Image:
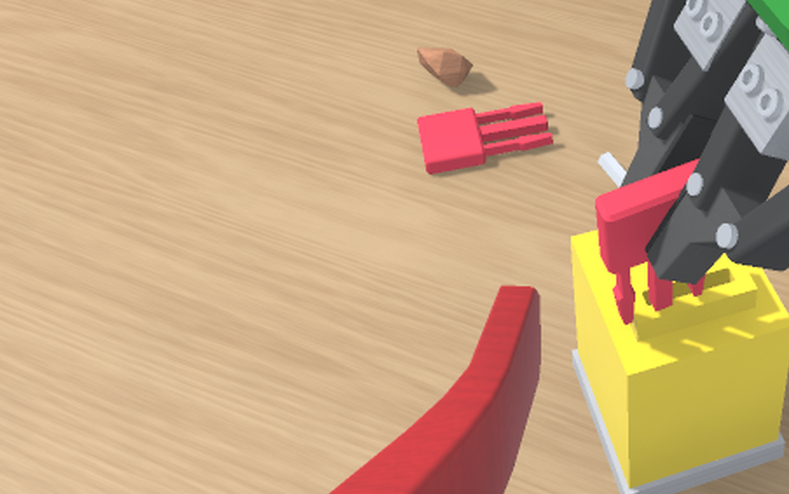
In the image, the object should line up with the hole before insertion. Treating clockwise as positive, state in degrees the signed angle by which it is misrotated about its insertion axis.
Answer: -4°
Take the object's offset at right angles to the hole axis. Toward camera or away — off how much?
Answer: 6.3 mm toward the camera.
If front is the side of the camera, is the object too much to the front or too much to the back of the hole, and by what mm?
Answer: Too much to the front, 6.3 mm.
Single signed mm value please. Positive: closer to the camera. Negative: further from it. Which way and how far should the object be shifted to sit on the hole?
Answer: -6.3
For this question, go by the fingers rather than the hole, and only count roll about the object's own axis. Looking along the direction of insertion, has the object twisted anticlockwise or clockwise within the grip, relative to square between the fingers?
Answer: anticlockwise
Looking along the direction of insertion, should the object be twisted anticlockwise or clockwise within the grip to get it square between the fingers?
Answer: clockwise
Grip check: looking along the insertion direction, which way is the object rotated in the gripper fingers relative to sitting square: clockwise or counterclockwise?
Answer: Counterclockwise
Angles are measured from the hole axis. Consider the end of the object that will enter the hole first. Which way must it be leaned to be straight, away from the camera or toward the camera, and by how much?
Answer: Toward the camera, 9°
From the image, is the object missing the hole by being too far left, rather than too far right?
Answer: Yes
